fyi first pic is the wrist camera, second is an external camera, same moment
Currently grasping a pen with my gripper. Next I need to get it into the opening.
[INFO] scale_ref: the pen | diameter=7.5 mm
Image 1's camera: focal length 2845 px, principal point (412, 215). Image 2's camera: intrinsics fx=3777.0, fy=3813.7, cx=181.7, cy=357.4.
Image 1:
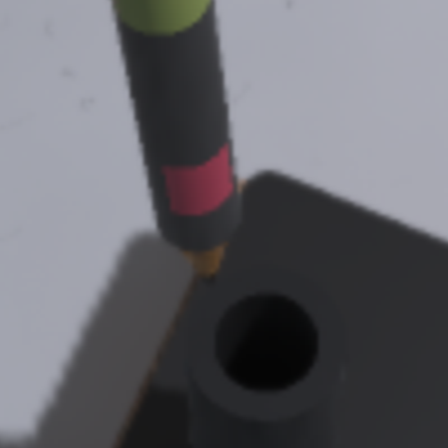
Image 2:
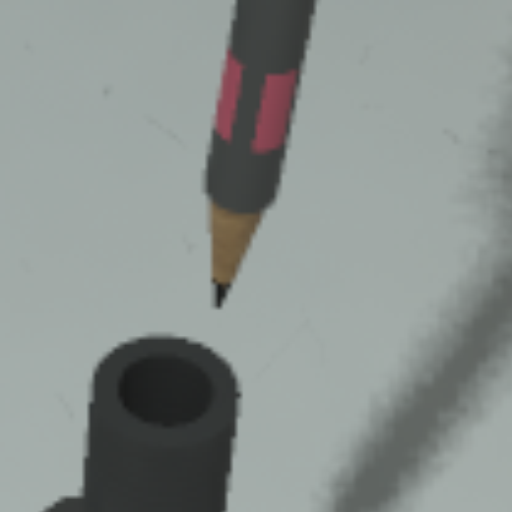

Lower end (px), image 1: (208, 280)
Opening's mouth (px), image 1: (266, 342)
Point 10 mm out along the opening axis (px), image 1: (267, 308)
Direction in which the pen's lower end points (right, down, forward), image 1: [-0.01, 0.39, 0.92]
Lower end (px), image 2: (218, 305)
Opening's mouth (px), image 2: (165, 390)
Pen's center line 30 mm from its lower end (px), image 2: (260, 81)
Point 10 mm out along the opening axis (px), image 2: (173, 322)
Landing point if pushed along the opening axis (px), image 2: (211, 363)
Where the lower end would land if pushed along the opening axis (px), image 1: (209, 310)

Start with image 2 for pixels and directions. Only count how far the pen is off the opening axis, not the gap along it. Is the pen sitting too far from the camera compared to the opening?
Yes

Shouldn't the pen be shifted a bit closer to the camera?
Yes

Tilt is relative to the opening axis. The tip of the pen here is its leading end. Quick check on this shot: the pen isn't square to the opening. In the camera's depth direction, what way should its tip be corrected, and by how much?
Away from the camera, 2°

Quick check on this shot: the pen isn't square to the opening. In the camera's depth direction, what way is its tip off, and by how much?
Toward the camera, 2°

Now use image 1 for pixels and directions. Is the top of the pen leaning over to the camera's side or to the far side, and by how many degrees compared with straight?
To the far side, 2 degrees.

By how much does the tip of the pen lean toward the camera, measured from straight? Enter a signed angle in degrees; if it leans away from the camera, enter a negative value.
2°
